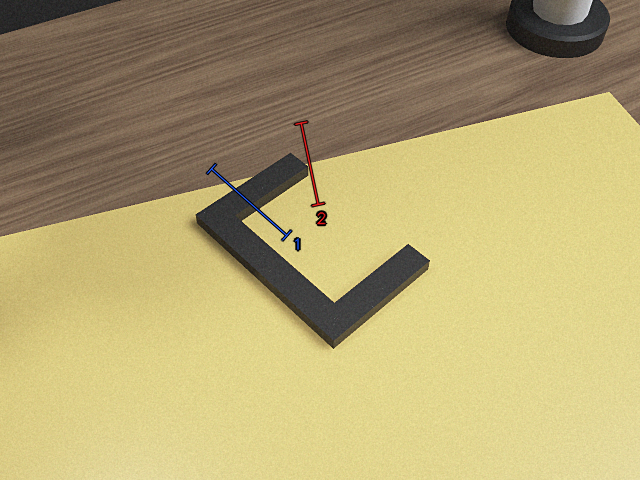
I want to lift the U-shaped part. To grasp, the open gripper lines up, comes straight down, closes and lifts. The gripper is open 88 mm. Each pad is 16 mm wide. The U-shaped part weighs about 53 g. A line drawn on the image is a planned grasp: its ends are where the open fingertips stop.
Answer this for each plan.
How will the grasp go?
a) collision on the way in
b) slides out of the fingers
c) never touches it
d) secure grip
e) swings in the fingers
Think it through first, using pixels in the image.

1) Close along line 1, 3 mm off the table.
Open fingertips: [211, 168] and [286, 235]
Way in: clear.
The fingers overlap it by 7 mm from their tips.
Width at the pads: 19 mm
Once gripped, the pads press on it head-on.
Weight: about 53 g
Center of mass: [296, 251], 61 mm horizontally from the middle of where it's gripped
The pads can hold that.
Answer: d
